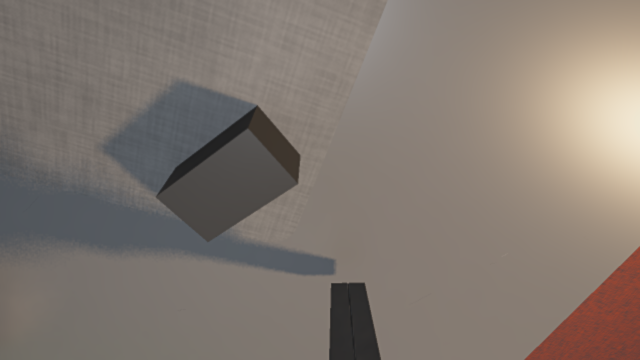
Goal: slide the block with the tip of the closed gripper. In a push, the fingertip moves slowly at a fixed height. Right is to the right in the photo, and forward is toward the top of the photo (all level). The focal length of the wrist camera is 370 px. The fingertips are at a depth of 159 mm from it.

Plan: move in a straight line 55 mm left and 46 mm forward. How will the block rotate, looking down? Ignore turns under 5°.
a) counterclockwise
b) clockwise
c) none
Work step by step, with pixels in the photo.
The push goes from [347, 290] to [202, 201].
In the photo, it goes mostly left.
The center of mass is at [232, 174].
The push's line passes below the center of mass.
Pushing left, below the center of mass, turns it clockwise.
Answer: b
